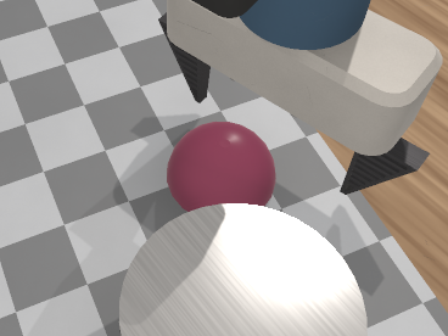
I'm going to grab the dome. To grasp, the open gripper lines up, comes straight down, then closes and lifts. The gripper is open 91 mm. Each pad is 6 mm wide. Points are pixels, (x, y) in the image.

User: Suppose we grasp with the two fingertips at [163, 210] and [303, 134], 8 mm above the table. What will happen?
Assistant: It's held firmly, and lifts cleanly.
